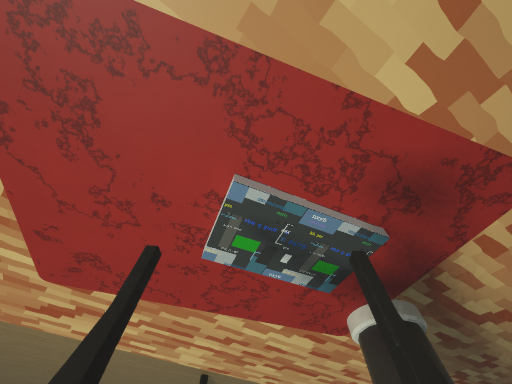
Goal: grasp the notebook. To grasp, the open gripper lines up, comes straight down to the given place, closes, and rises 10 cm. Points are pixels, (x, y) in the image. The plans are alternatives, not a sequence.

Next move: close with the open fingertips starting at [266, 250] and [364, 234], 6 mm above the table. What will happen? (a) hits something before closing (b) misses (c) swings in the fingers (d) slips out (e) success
a

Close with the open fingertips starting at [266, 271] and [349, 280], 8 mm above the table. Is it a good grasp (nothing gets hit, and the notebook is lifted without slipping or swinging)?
No.
